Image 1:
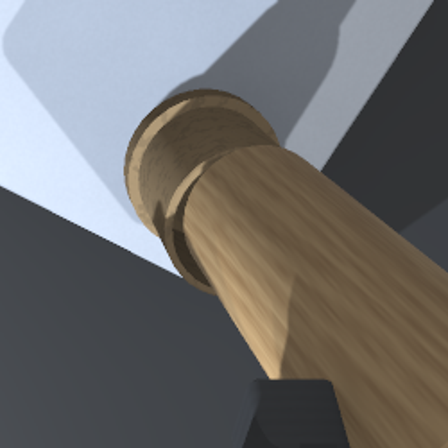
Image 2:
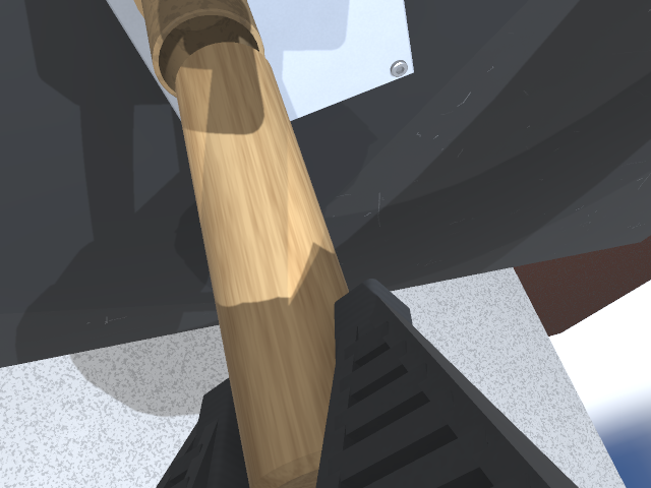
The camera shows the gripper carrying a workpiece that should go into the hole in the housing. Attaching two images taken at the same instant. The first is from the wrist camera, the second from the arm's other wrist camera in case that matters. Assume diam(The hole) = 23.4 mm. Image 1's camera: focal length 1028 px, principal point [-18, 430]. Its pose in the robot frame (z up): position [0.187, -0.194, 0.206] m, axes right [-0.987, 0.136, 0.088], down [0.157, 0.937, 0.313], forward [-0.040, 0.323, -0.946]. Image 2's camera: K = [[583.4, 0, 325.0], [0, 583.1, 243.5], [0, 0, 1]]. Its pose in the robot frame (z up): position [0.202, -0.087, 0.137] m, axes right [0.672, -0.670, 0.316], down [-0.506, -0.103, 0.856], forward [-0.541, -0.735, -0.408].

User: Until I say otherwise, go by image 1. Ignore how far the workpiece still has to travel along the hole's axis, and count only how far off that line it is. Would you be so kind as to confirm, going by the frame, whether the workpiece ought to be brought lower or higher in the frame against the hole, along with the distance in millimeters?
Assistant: Lower, 3.3 mm
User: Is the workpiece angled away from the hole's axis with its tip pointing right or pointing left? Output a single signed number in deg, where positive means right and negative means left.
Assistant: -1
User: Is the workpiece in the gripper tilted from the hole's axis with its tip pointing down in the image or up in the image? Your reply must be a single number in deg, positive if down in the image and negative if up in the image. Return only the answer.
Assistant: 0
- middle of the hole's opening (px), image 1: [242, 225]
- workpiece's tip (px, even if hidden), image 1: [251, 213]
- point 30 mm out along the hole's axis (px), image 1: [290, 289]
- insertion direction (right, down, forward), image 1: [0.00, -0.47, 0.88]
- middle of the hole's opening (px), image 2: [210, 61]
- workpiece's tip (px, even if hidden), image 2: [224, 80]
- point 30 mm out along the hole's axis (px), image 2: [234, 148]
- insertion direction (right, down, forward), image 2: [-0.28, -0.77, 0.58]
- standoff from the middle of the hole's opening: 4.5 mm
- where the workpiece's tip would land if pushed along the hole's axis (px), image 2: [221, 69]
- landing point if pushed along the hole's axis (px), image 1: [245, 206]
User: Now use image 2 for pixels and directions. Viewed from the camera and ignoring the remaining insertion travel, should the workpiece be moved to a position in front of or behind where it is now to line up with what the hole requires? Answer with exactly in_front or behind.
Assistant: in_front
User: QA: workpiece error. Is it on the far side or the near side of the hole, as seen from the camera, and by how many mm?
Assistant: Far side, 2.7 mm
